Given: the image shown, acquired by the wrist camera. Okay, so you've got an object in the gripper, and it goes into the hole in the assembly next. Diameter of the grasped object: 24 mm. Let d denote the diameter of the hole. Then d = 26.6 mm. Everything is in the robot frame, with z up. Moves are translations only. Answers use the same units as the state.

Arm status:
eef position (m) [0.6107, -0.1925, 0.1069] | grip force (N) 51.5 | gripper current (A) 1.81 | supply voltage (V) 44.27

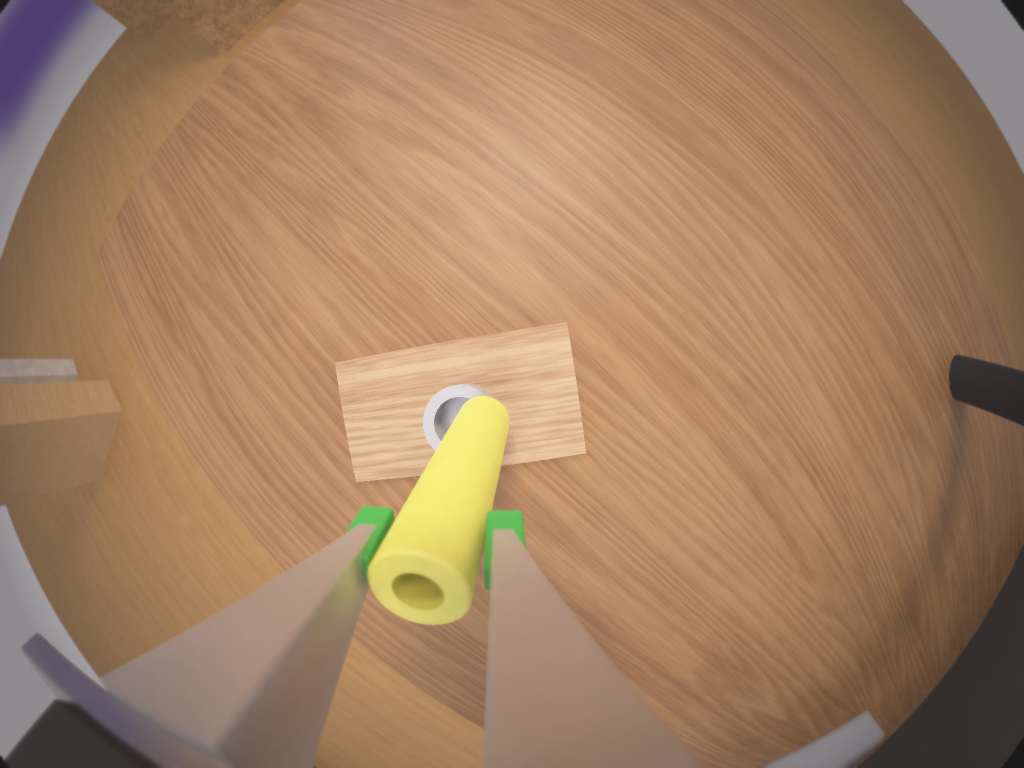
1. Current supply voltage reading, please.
44.27 V
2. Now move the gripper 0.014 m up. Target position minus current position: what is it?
[0.0000, 0.0000, 0.0140]
